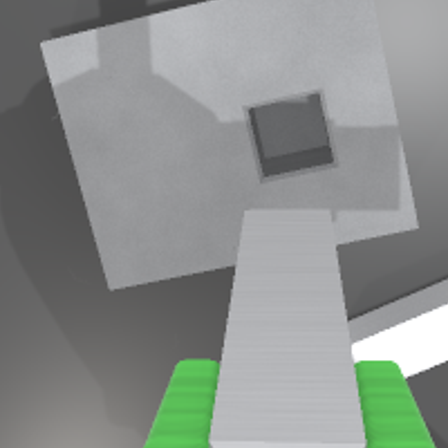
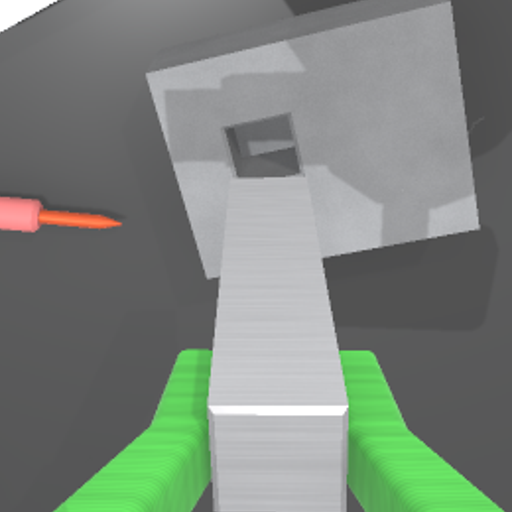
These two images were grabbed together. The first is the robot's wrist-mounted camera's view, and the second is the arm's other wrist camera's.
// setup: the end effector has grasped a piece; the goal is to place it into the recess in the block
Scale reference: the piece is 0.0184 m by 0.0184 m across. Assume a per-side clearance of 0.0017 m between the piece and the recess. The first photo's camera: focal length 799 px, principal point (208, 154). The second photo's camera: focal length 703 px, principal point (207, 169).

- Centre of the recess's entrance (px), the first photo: (291, 136)
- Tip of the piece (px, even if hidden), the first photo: (287, 247)
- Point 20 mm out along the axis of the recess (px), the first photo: (292, 150)
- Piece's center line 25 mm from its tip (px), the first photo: (287, 296)
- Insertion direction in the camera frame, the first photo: [0.09, -0.21, 0.97]
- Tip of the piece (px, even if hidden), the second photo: (268, 211)
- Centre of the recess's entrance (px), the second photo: (263, 153)
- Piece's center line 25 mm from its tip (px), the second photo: (270, 258)
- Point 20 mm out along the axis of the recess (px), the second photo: (263, 176)
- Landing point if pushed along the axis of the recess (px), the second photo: (267, 120)
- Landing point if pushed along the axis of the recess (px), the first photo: (285, 174)
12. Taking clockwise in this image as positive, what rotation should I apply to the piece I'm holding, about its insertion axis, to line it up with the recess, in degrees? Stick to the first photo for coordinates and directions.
-11°
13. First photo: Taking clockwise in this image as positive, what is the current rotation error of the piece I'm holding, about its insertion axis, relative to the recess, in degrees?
+11°
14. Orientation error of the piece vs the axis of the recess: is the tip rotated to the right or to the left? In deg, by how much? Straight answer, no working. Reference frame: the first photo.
0°
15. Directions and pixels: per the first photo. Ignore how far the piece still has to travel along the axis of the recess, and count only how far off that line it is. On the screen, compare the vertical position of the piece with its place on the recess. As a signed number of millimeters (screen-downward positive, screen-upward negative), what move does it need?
-12 mm
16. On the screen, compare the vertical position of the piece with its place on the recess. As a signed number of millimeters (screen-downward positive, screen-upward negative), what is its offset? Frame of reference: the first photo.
+12 mm
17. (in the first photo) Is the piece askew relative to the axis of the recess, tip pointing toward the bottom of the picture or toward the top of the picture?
Up
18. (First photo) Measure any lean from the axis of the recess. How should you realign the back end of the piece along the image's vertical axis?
Tilt it up
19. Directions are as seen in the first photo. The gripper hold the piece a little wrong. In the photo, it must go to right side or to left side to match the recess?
Right side
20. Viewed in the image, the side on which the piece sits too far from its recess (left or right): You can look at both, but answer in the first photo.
Left
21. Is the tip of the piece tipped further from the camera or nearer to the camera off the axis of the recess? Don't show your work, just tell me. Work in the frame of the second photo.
Further
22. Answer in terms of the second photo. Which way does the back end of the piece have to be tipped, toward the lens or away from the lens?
Away from the lens
